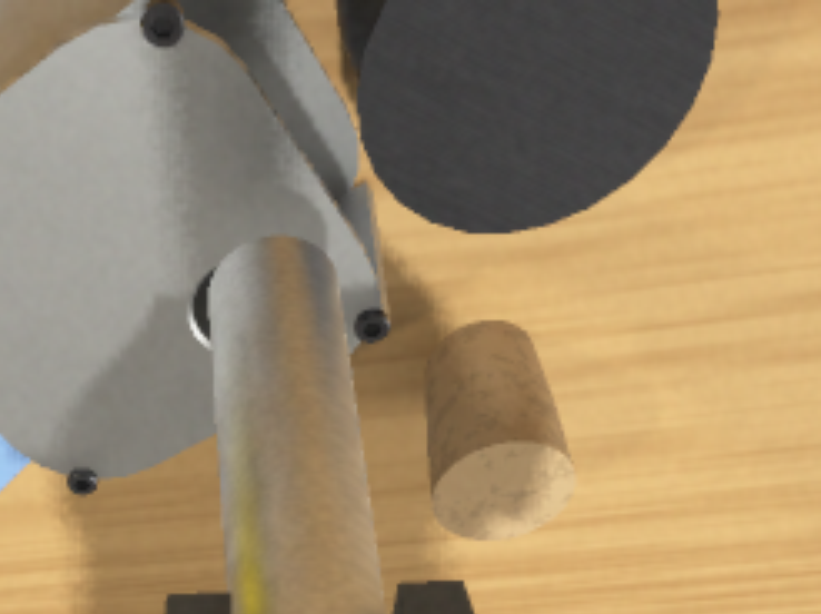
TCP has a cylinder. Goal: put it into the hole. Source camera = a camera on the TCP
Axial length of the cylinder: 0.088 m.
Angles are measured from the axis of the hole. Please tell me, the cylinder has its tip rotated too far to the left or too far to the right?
Too far to the left.

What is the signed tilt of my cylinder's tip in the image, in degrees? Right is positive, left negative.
-2°

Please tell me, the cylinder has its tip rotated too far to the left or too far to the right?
Too far to the left.

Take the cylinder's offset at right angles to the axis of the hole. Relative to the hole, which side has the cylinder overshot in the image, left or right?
Right

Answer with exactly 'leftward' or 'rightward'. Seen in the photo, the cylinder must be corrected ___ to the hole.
leftward

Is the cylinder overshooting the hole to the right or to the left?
right

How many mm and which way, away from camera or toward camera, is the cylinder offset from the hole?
19 mm toward the camera.
